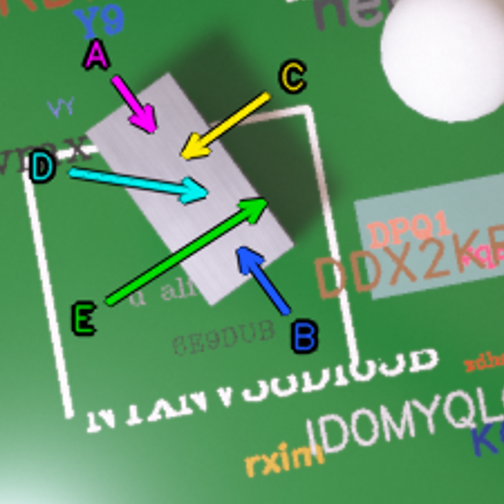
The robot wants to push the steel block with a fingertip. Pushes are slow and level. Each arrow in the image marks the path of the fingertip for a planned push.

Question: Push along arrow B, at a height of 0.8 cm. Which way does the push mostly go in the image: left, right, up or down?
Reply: up

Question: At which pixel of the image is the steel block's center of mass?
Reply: (195, 190)

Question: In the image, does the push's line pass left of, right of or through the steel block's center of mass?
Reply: Through it

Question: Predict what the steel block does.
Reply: It slides along with almost no turn.
